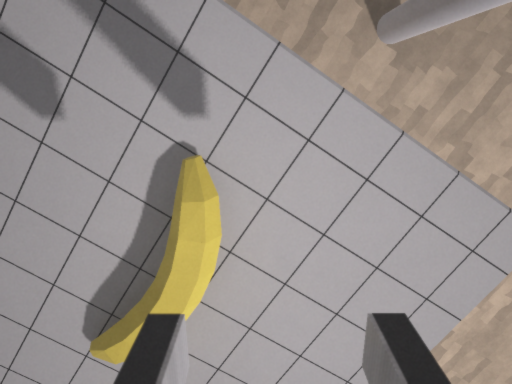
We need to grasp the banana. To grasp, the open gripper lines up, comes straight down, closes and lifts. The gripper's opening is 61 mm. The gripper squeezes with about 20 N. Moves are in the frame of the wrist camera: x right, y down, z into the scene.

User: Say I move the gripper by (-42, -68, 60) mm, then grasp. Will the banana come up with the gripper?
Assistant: No

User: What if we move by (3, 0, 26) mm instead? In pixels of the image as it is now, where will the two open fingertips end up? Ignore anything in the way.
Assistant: (208, 312) and (351, 312)

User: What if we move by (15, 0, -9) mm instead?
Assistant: (227, 353) and (420, 353)
